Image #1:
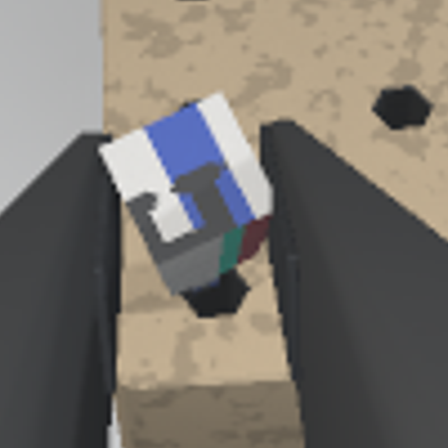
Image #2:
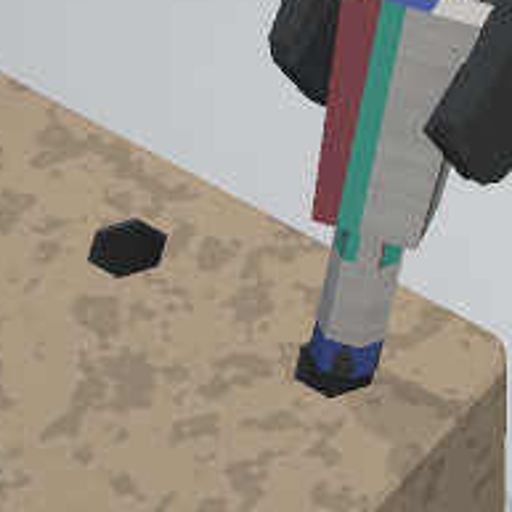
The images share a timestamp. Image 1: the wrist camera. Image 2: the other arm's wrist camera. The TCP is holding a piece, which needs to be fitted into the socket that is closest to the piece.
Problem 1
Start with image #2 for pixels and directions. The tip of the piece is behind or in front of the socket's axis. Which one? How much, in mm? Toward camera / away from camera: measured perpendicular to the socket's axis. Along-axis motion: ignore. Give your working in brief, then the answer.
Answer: Image #2: leading end at [342, 361], socket at [336, 364]
Image #1: leading end at [196, 267], socket at [214, 290]
Let g be the gap along the axis, d the offset away from image #2's camera, and s the offset to the right in image #2
s ≈ 0.7 mm
In image #2 it looks 0.3 mm out along the axis: 0.66 g + 0.75 d = 0.3
In image #1 it looks 2.8 mm out along the axis: 0.54 g - 0.62 d - 0.57 s = 2.8
Solving: g = 3.2 mm, d = -2.4 mm
=> In front, 2.4 mm
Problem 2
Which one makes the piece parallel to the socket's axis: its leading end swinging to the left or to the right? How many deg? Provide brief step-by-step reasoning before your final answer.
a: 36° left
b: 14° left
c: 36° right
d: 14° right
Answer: Leading end at [342, 361]
30 mm back along its center line: [405, 81]
If it were straight, that would be at [326, 132]
The difference has a component of 84.1 px to the right
At about 11.33 px/mm, that's 84.1 / 11.33 = 7.4 mm
Its back end leans asin(7.4 / 30) = 14° that way, so its leading end points to the left
=> d
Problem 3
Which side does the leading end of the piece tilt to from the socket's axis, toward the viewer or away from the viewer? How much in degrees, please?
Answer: Toward, 17°
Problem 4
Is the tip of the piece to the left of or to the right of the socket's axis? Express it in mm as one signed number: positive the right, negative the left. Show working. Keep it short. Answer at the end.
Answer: Leading end at [342, 361], socket at [336, 364]
Gap along the axis ≈ 3.2 mm
Pushed straight in, it lands at [344, 382]
Its miss has a component of 6.8 px to the right
Scale that way ≈ 10.24 px/mm
Offset = 6.8 / 10.24 = 0.7 mm
=> 0.7
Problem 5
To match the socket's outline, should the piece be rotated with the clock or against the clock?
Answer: with
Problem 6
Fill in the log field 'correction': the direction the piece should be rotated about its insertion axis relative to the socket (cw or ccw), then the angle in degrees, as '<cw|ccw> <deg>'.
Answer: cw 22
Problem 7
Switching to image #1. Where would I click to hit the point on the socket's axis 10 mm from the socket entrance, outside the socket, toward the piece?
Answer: [212, 243]
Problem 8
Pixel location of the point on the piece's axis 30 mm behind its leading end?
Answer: [191, 204]
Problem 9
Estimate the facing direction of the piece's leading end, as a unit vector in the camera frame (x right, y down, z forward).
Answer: [0.03, 0.34, 0.94]
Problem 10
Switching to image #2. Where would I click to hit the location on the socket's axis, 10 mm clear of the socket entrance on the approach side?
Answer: [330, 295]
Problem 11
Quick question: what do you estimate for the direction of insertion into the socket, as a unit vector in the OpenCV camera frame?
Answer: [0.03, 0.71, 0.71]
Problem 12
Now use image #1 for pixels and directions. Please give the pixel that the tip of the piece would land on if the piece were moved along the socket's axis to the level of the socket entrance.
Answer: [197, 282]
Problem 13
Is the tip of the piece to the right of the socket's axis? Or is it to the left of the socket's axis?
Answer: Left
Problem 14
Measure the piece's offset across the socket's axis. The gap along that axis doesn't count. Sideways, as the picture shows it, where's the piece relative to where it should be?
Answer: Too far left
